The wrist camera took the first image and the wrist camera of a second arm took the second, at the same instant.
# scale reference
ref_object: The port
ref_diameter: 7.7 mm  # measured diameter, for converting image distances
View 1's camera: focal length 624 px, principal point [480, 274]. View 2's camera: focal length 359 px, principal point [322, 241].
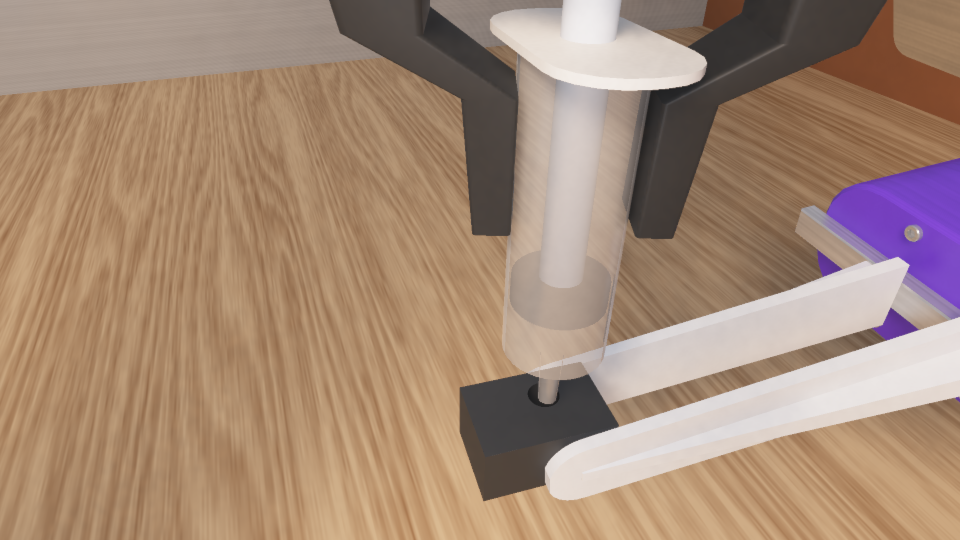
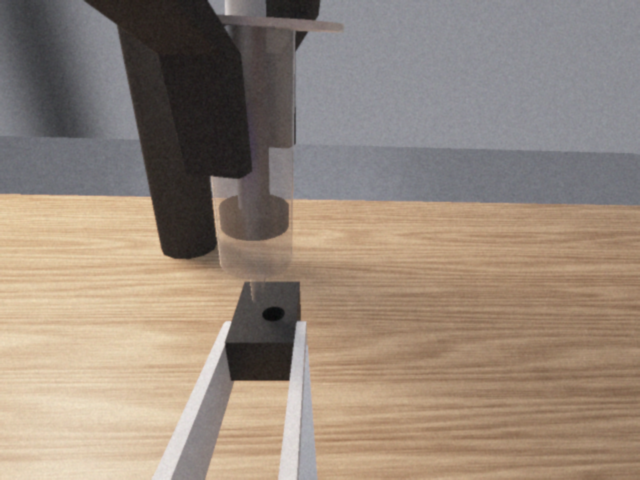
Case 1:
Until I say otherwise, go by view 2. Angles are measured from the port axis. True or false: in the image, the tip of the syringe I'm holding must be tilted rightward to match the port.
True
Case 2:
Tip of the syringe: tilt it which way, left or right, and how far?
3° to the right
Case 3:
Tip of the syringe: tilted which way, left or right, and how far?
3° to the left
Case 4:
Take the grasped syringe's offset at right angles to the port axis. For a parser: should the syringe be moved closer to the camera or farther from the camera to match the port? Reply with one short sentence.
It should be moved closer to the camera.
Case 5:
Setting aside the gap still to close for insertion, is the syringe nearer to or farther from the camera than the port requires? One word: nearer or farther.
farther
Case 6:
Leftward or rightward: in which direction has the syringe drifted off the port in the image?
Leftward
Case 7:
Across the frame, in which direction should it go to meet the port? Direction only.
right
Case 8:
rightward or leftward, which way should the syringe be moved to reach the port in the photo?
rightward
